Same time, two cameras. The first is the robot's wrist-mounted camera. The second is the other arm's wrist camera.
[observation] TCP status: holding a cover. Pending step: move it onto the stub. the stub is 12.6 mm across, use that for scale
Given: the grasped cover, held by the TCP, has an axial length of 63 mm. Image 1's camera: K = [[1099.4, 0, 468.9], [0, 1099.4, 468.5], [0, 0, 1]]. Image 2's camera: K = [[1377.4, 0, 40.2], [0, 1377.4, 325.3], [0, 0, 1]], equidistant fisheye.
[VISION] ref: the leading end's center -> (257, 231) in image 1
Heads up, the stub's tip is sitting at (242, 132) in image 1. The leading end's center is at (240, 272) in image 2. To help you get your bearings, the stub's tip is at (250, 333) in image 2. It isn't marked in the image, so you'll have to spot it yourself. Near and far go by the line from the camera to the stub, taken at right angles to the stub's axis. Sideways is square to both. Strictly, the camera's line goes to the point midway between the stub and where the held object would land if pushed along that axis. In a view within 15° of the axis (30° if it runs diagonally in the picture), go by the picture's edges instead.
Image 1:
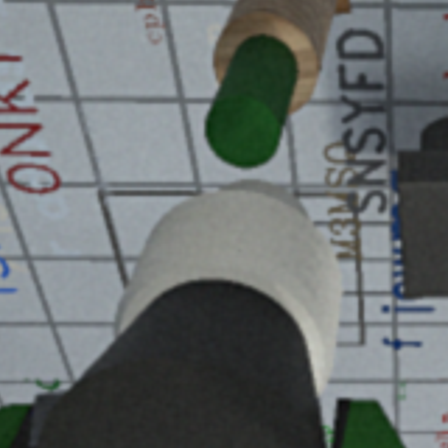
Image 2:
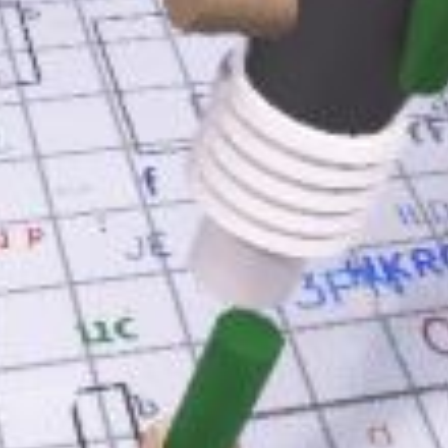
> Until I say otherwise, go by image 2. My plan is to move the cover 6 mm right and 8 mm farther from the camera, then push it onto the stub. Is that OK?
Yes. It's already straight, so go ahead.
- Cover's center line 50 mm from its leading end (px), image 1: (206, 413)
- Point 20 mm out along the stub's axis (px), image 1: (224, 182)
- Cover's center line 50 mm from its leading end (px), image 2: (351, 11)
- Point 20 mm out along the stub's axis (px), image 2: (289, 248)
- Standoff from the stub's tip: 18 mm
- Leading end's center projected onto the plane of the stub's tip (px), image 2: (207, 348)
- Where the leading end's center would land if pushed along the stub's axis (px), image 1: (270, 184)
